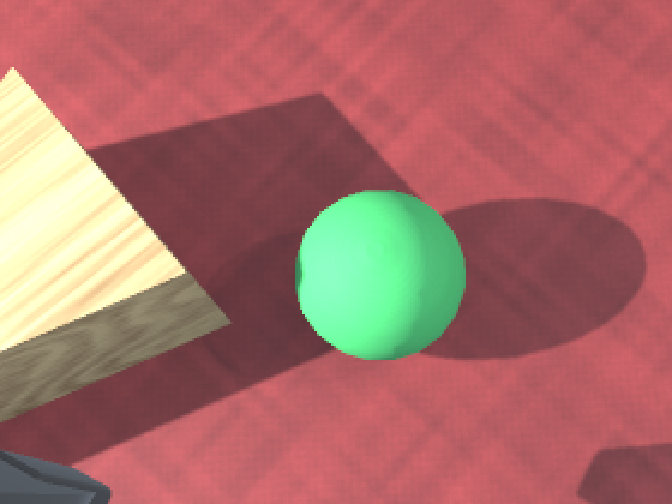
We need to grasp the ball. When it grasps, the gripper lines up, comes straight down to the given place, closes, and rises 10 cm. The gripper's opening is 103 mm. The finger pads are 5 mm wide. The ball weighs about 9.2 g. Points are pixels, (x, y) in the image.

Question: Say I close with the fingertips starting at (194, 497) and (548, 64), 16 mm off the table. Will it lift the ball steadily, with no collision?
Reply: Yes
